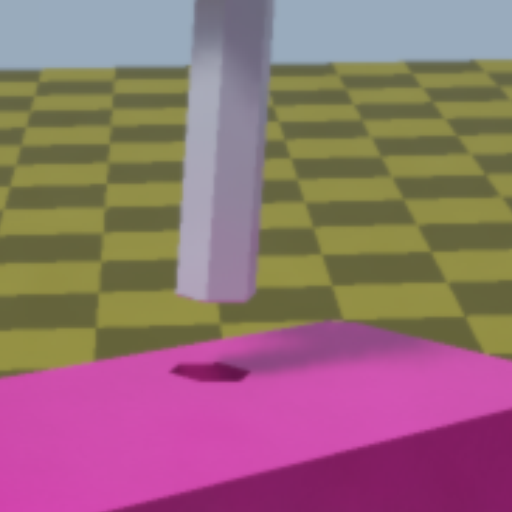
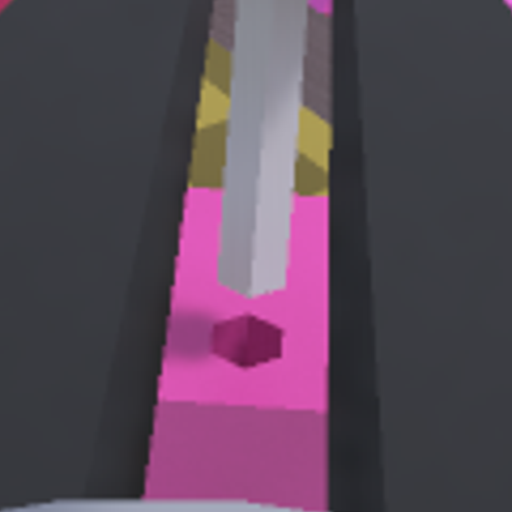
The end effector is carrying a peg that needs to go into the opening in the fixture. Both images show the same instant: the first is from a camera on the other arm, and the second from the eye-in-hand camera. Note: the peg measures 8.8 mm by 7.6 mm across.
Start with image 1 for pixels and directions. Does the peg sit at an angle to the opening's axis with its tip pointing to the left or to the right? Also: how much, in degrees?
0 degrees
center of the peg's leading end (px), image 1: (215, 295)
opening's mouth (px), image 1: (210, 372)
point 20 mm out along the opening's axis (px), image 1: (223, 185)
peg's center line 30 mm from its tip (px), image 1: (234, 13)
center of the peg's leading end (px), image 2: (251, 273)
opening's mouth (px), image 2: (246, 340)
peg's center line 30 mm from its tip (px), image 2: (271, 23)
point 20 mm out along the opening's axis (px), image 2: (259, 176)
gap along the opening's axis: 8.2 mm
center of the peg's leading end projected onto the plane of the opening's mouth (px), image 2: (246, 340)
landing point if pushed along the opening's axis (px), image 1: (210, 372)
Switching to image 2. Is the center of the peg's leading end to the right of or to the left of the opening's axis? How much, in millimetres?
0.0 mm
